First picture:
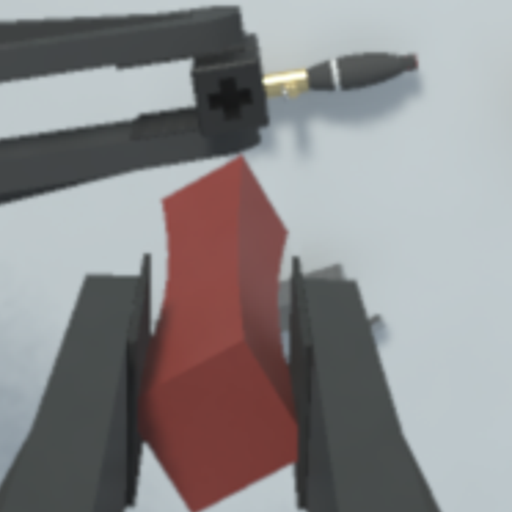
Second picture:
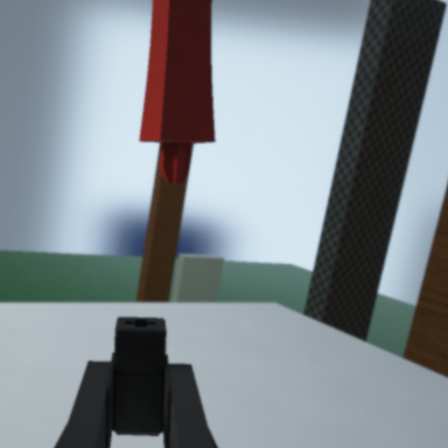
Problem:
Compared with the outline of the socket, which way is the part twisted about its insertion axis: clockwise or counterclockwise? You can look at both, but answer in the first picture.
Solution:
It's twisted counterclockwise.
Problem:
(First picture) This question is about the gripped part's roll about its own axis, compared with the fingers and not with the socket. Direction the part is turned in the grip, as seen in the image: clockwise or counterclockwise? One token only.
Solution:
counterclockwise
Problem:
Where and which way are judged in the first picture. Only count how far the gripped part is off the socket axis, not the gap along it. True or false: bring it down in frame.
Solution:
False
